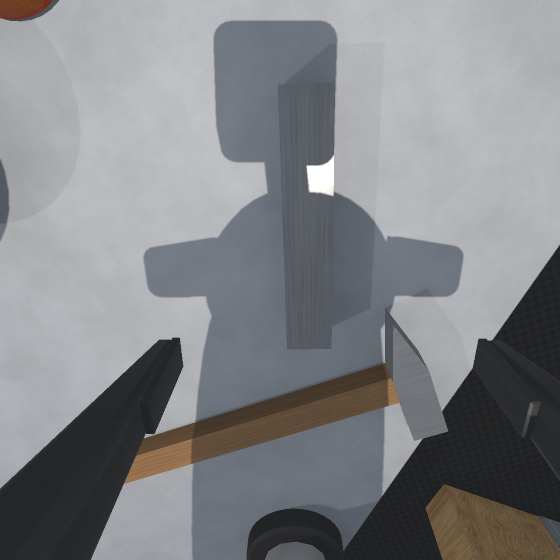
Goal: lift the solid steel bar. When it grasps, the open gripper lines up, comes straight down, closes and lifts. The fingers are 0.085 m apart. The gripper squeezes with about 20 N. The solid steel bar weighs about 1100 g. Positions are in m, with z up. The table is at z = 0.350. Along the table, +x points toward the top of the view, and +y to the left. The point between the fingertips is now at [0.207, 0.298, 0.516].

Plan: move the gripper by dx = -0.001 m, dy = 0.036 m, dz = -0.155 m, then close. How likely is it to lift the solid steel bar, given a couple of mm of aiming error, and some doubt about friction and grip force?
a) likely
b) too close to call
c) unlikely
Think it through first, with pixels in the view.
Open fingertips: [186, 222] and [317, 221]
Their height above the table: 0.011 m
Way in: a finger hits the solid steel bar at [322, 221].
Answer: c

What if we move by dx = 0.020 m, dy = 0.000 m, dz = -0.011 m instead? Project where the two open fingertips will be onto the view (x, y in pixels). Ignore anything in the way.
[185, 275] and [472, 274]

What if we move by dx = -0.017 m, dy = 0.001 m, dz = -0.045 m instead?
[209, 328] and [418, 328]

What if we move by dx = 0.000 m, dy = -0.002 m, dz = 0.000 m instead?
[188, 352] and [481, 352]

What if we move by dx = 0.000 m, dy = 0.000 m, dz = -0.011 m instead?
[190, 333] and [460, 334]

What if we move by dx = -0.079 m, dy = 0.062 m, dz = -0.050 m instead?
[94, 434] and [269, 436]

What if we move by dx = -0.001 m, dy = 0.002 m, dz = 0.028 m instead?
[143, 421] and [516, 424]

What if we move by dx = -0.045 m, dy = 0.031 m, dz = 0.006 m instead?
[93, 478] and [357, 482]
